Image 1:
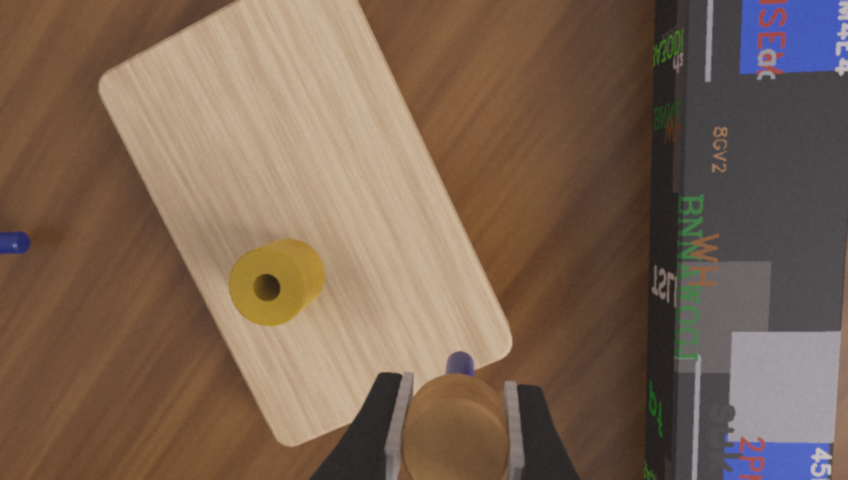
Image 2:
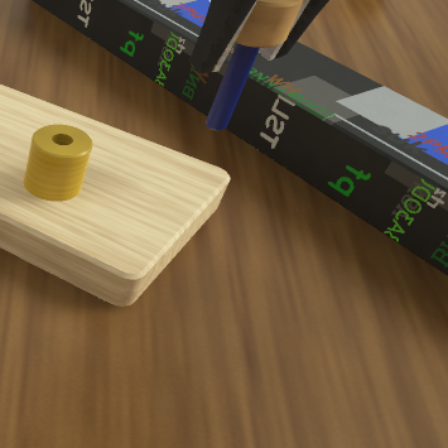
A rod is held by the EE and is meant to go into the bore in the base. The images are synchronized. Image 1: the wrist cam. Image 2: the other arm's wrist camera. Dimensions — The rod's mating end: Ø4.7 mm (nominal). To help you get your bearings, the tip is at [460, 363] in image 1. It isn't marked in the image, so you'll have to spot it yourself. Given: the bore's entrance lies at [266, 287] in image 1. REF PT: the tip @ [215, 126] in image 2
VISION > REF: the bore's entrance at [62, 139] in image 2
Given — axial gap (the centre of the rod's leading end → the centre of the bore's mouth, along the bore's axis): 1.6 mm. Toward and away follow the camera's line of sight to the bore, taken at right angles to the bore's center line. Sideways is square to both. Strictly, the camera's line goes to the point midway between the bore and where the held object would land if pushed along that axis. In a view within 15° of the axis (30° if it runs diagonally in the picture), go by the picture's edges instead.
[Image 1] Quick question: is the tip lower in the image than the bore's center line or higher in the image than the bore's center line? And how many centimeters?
1.22 cm lower
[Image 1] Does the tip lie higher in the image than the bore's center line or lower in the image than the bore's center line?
Lower
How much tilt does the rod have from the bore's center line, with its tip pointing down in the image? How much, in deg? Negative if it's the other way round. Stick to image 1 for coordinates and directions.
0.0
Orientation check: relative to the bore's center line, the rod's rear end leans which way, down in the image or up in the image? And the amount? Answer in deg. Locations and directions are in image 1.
0.0°
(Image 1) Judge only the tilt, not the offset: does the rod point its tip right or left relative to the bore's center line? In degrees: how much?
0.0°
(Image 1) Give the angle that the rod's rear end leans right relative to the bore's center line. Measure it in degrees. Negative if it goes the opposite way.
0.0
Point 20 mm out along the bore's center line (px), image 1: [216, 317]
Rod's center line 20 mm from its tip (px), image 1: [456, 413]
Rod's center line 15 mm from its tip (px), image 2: [240, 65]
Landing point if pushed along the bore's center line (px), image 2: [212, 132]
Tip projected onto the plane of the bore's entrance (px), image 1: [460, 360]
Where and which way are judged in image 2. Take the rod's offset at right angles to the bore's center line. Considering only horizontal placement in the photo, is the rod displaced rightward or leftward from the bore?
It's displaced rightward.
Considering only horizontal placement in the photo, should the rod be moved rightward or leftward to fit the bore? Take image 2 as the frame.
It should be moved leftward.
